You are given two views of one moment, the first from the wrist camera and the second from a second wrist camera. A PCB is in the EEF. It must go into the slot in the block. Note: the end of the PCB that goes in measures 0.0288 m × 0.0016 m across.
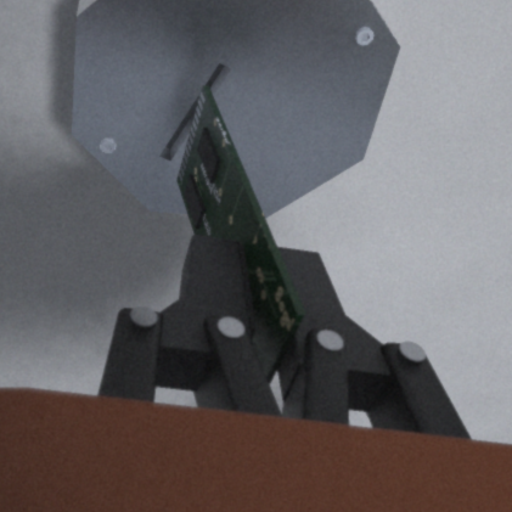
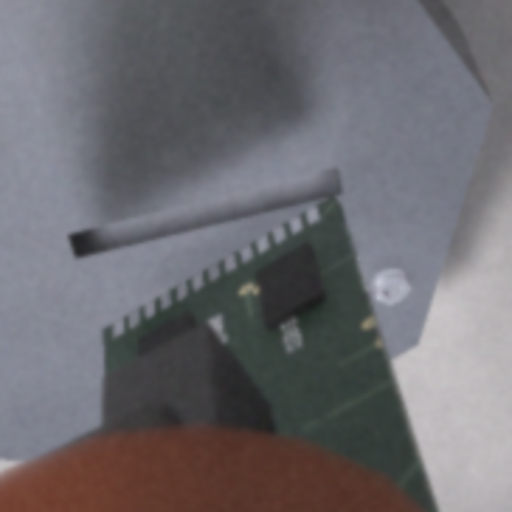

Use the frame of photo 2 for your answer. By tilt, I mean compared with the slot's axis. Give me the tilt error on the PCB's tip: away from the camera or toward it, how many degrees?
Away from the camera, 12°

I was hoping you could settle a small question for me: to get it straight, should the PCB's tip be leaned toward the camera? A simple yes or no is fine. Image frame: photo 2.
Yes

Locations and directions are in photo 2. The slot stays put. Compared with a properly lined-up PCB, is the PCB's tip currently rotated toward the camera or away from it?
The tip is rotated 12° away from the camera.

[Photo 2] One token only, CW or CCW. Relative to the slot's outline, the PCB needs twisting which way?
CW

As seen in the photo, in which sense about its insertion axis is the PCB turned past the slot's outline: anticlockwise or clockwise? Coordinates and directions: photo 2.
anticlockwise

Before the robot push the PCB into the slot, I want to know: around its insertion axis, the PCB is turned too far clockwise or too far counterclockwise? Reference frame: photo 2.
Too far counterclockwise

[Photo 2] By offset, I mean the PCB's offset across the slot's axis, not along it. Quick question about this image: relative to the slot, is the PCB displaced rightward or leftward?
It's displaced rightward.

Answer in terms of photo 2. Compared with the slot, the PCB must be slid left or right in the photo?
Left

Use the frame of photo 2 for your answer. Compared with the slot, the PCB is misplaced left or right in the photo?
Right

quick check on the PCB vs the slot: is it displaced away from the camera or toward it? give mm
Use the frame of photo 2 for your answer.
away from the camera, 1 mm

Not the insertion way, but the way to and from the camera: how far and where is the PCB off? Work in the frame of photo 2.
1 mm too far from the camera
